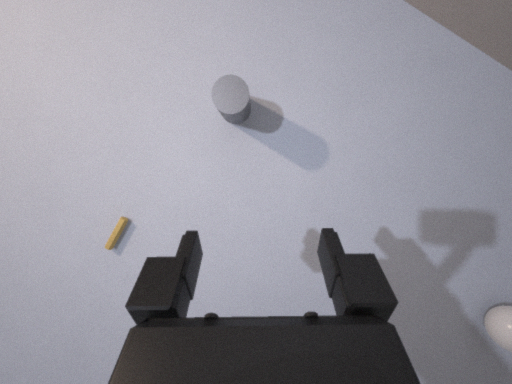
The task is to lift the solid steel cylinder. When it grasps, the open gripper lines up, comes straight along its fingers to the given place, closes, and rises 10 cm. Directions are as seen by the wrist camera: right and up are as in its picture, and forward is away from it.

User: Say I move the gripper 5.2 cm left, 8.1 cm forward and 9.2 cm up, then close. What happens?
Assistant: A finger hits the solid steel cylinder on the way in.
